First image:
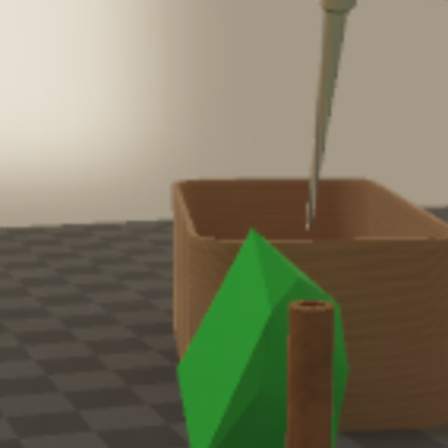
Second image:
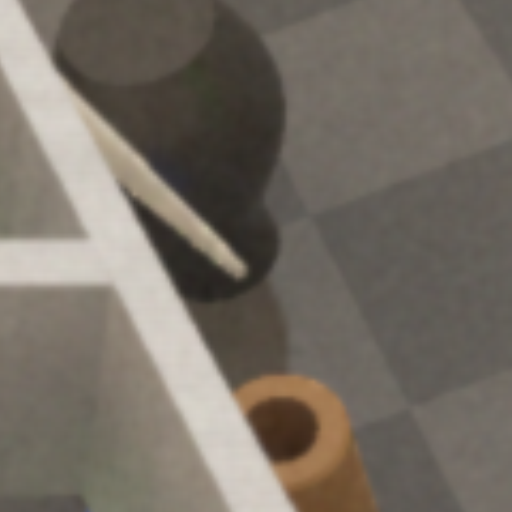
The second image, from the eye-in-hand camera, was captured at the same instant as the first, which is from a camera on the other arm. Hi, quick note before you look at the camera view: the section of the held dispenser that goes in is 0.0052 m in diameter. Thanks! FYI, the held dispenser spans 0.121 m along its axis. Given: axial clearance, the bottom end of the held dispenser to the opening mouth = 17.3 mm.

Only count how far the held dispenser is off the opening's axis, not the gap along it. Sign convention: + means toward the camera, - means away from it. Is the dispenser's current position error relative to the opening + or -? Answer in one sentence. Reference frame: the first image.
The error is -.

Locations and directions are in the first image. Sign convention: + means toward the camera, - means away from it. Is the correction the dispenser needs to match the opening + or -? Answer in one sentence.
The correction is +.

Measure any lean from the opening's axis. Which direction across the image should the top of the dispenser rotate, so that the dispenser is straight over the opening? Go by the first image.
Left

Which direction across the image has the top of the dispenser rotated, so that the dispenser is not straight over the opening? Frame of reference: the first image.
Right

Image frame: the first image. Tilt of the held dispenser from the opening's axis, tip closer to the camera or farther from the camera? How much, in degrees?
Farther, 21°

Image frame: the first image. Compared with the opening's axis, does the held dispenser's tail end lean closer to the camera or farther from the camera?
Closer
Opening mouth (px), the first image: (311, 304)
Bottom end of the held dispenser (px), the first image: (308, 227)
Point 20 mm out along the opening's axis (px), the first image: (313, 216)
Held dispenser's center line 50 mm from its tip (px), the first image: (335, 12)
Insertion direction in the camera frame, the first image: [0.01, 0.97, 0.24]
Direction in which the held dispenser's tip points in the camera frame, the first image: [-0.04, 0.82, 0.57]
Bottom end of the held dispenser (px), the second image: (240, 272)
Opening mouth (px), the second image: (279, 429)
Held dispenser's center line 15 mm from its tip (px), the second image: (122, 163)
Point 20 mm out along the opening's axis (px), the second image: (221, 259)
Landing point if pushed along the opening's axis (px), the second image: (289, 418)
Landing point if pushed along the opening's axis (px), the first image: (307, 303)

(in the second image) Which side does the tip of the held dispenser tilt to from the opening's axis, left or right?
Right

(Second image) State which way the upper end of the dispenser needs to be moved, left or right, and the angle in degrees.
Right, 21 degrees
